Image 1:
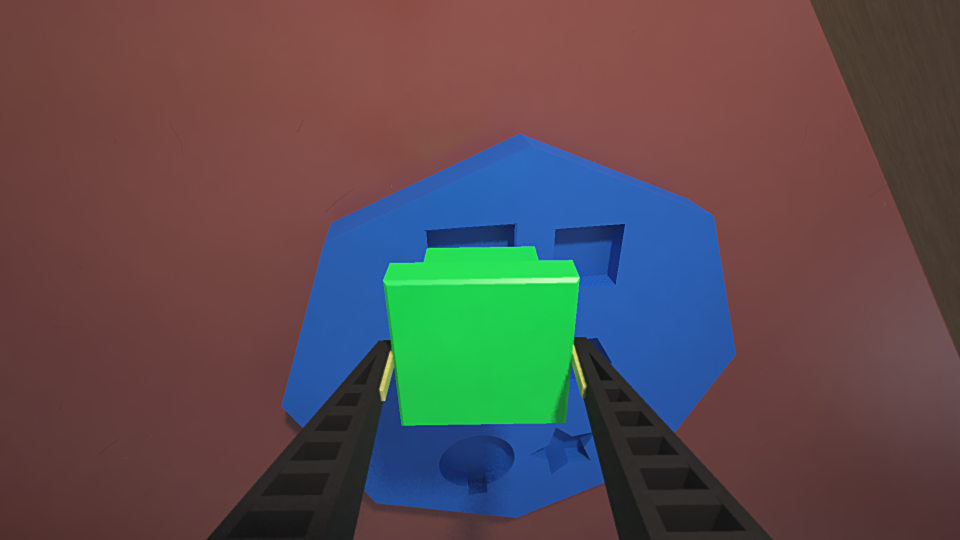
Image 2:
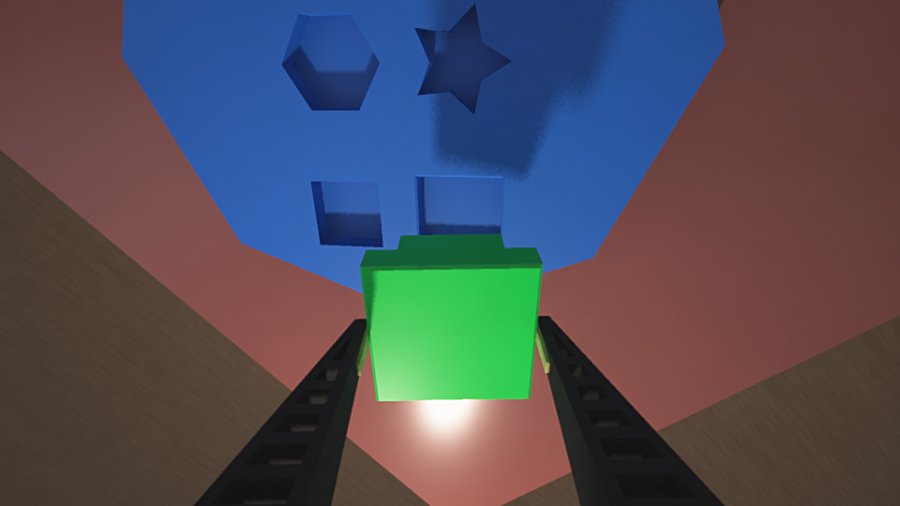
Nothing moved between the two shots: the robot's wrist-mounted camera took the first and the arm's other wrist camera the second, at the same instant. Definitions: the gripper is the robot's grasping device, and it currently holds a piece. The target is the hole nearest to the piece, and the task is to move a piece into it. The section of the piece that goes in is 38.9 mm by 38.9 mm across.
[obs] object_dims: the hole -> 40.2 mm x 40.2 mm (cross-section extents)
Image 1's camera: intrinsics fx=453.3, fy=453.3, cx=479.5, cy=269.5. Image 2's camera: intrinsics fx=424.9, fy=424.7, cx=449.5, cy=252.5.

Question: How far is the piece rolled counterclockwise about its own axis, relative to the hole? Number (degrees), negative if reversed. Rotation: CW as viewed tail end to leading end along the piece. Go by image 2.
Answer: 0
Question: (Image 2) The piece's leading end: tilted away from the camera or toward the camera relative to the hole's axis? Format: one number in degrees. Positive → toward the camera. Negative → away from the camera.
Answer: 0
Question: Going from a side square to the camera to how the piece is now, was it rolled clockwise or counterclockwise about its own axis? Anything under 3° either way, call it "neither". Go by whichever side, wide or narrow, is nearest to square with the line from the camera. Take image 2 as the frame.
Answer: neither
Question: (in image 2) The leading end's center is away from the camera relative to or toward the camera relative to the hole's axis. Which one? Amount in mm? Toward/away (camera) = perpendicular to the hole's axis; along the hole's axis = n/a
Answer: away, 10.3 mm
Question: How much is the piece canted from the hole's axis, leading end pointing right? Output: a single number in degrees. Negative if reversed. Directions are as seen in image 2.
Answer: -8
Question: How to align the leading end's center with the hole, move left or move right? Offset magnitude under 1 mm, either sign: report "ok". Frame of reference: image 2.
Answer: left
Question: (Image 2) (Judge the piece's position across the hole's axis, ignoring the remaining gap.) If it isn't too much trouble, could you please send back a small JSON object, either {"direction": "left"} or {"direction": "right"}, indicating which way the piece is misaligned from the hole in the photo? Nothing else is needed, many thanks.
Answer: {"direction": "right"}
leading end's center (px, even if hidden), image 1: (481, 292)
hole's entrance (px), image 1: (472, 267)
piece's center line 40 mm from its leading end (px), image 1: (482, 357)
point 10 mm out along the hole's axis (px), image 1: (475, 278)
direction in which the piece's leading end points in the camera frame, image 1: [0.00, -0.45, 0.89]
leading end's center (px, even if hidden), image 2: (451, 276)
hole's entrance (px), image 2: (459, 218)
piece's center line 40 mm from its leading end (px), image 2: (452, 338)
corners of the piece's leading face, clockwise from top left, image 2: (404, 236), (497, 235), (494, 312), (409, 314)
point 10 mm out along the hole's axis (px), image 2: (456, 225)
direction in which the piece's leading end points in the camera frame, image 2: [0.00, -0.45, 0.89]
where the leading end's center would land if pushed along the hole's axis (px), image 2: (461, 240)
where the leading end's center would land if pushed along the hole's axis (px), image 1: (468, 247)
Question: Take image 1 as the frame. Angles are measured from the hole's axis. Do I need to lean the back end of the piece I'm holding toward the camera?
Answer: No.
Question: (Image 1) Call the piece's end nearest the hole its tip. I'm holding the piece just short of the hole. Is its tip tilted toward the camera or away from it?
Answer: Away from the camera.
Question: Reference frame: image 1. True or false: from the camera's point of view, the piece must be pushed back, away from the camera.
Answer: True
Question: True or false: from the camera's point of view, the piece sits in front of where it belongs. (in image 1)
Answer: True
